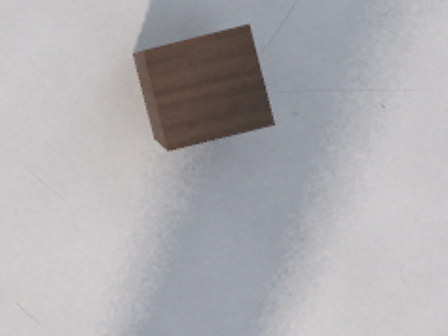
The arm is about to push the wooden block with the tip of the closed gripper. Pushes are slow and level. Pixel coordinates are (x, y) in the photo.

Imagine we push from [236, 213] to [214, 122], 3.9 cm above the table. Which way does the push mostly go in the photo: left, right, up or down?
up

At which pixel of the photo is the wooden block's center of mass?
[197, 86]

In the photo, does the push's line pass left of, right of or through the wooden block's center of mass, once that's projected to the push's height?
Through it

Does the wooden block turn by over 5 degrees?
No.
